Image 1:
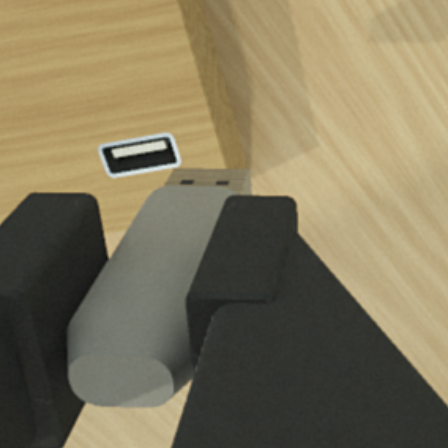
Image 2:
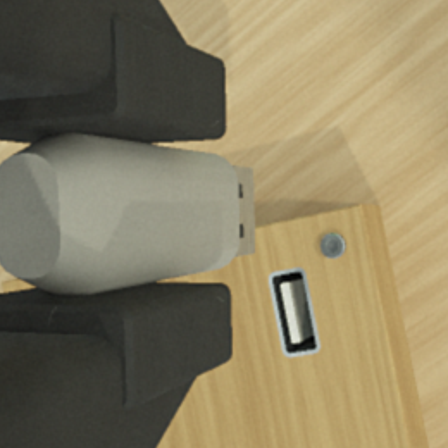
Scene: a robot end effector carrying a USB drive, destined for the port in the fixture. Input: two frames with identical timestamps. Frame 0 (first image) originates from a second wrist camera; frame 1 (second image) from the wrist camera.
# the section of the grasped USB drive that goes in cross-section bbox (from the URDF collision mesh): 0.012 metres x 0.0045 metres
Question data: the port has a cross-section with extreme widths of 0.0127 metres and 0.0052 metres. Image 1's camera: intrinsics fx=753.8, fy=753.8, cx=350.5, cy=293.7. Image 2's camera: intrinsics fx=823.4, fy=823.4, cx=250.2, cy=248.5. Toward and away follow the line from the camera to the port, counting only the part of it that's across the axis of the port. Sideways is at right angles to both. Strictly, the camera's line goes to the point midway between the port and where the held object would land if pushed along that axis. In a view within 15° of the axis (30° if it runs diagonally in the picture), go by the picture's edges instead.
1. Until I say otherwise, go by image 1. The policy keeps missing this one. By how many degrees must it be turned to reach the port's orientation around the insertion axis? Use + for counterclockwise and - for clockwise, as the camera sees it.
11°
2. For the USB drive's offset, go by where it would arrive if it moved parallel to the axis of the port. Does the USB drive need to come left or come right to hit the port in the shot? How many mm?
Left, 12 mm
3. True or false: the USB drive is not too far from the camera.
True
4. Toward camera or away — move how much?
11 mm away from the camera.
